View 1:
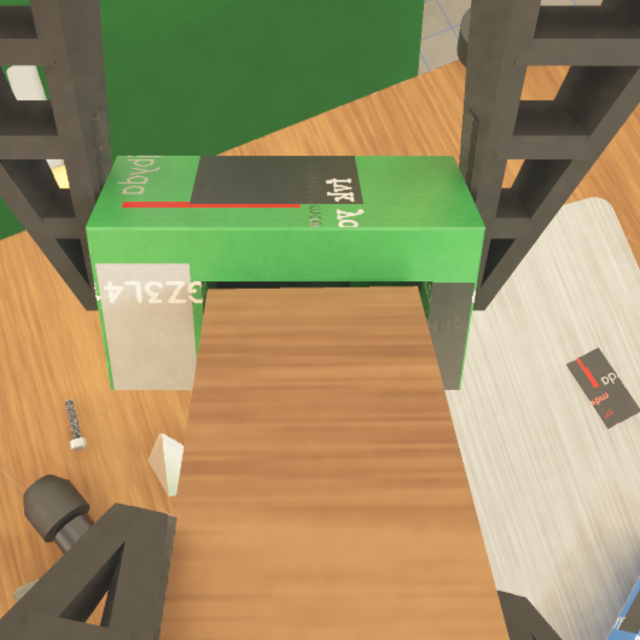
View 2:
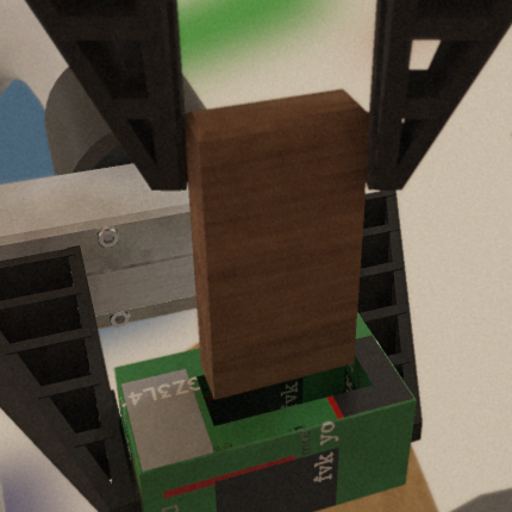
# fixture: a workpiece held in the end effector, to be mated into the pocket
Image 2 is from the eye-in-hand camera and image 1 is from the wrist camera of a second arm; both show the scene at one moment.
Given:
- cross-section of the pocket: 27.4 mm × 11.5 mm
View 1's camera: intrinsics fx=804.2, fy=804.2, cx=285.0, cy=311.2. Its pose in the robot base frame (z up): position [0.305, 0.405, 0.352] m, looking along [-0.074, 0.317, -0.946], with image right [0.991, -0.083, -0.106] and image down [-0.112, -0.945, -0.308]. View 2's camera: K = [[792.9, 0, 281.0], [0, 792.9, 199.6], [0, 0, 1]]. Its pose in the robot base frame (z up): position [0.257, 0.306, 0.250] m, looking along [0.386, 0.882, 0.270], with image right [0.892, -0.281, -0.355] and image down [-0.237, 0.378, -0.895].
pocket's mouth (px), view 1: (315, 321)
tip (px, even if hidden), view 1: (312, 313)
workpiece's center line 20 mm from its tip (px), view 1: (317, 425)
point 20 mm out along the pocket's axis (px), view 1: (322, 432)
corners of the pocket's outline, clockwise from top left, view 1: (201, 281), (432, 281), (423, 359), (206, 359)
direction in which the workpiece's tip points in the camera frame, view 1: [0.00, -0.55, 0.83]
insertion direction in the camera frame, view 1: [0.00, -0.55, 0.83]
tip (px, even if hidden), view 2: (277, 368)
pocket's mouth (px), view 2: (284, 380)
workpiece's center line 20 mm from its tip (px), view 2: (277, 272)
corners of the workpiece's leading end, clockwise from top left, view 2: (207, 371), (331, 340), (346, 365), (218, 398)
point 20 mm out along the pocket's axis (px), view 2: (284, 286)
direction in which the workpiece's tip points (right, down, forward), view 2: [0.00, 0.85, 0.53]
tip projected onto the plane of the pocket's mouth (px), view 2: (277, 373)
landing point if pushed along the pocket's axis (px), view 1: (311, 307)
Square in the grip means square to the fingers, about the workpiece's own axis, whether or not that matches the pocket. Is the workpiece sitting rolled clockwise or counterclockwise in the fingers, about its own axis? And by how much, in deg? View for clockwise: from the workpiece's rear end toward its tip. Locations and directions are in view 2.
counterclockwise, 20°
